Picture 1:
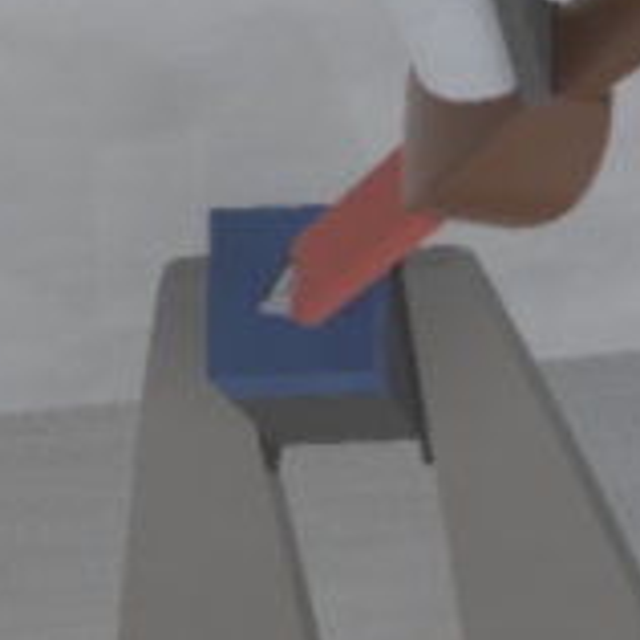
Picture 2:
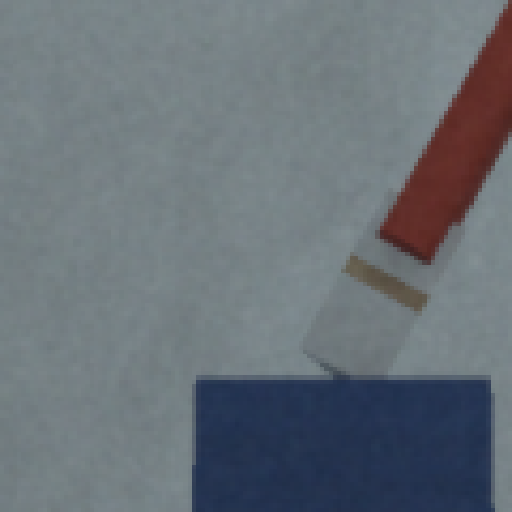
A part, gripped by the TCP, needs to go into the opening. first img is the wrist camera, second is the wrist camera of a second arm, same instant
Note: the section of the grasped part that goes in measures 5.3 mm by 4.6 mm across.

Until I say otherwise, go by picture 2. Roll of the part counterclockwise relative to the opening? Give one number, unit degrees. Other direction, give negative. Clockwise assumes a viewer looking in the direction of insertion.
-2
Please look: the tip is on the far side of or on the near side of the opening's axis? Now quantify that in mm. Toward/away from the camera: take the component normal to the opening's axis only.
Near side, 1.5 mm
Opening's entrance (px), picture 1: (289, 289)
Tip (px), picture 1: (283, 300)
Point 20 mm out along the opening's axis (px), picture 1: (243, 228)
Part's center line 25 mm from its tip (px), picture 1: (368, 229)
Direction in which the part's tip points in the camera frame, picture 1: [-0.48, 0.19, 0.86]
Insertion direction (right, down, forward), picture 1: [0.01, 0.20, 0.98]
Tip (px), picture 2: (338, 374)
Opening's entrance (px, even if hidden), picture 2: (343, 401)
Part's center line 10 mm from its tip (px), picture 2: (420, 227)
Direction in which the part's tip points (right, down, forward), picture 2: [-0.49, 0.82, -0.31]
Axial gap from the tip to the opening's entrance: 1.4 mm
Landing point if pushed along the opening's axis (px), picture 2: (338, 397)
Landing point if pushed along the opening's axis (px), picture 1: (286, 304)
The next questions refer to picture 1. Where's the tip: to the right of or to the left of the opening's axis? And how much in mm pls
Left, 0.2 mm
